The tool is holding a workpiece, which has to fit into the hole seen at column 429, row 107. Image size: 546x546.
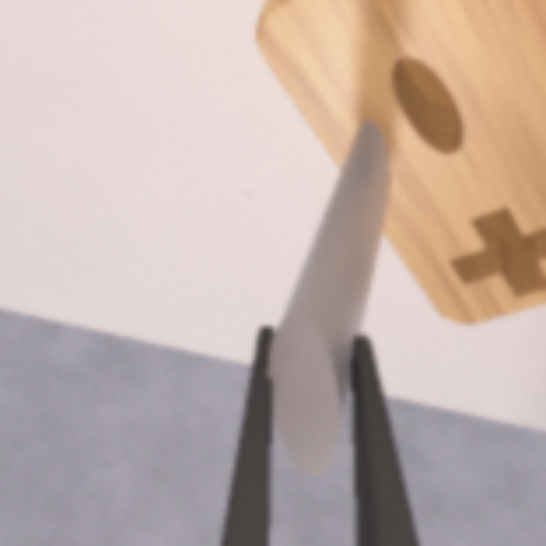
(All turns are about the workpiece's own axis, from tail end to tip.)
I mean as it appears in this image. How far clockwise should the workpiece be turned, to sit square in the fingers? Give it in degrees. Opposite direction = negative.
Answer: 14
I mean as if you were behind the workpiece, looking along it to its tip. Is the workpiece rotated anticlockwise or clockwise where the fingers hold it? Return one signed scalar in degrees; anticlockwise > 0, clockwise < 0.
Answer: 14
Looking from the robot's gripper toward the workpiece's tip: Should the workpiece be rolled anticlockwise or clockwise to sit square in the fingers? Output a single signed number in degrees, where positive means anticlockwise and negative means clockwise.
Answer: -14
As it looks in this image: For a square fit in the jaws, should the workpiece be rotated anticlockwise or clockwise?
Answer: Clockwise
